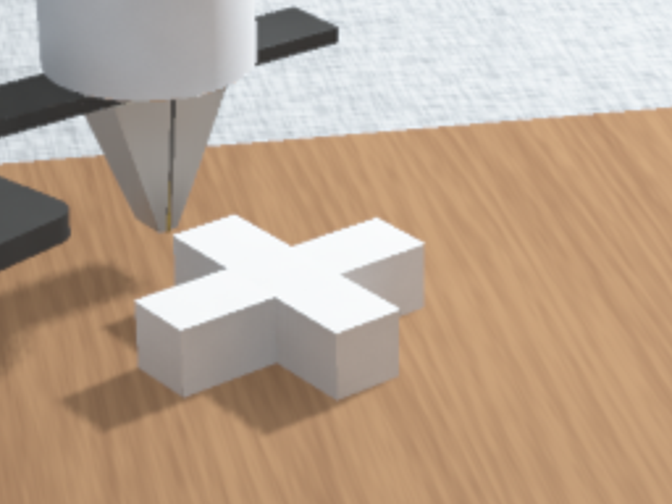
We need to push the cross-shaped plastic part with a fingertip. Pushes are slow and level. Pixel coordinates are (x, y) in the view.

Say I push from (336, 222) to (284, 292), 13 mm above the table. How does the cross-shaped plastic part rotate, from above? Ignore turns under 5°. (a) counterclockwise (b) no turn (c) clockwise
b
